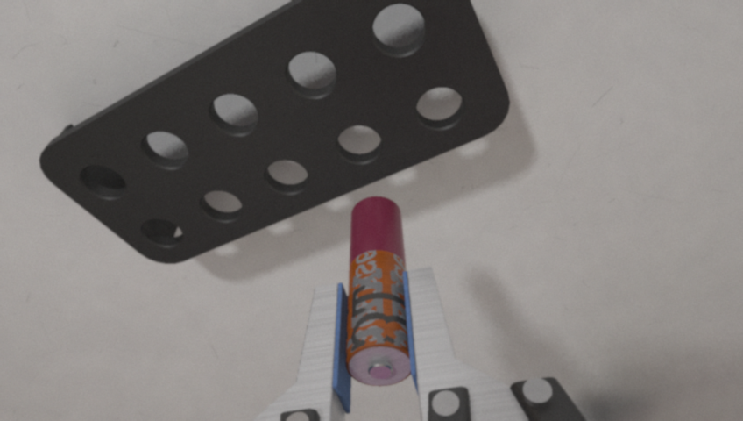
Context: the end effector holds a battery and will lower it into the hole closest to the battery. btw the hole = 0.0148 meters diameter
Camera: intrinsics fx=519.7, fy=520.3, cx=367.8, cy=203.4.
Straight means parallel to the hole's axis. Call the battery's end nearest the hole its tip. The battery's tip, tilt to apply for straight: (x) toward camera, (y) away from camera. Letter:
x
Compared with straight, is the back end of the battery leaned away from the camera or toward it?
Toward the camera
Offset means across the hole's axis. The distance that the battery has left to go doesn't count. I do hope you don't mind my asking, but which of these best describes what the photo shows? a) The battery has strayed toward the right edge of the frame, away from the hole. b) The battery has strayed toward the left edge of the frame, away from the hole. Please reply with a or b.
a
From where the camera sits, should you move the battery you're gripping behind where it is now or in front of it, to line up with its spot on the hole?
Behind
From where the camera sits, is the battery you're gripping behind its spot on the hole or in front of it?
In front
